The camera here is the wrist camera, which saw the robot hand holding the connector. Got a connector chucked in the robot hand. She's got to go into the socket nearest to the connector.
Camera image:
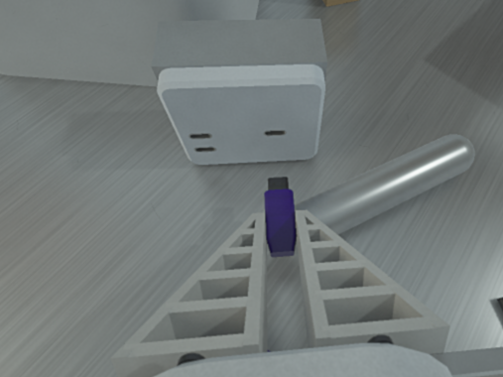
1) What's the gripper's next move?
It's lined up and straight, so push it straight in.
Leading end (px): (277, 178)
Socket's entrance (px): (274, 132)
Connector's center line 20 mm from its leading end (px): (280, 224)
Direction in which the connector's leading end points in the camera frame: [-0.09, -0.88, 0.46]
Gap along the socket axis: 23 mm
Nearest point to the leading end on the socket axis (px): (277, 178)
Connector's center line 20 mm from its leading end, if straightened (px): (280, 224)
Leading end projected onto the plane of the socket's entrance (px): (275, 132)
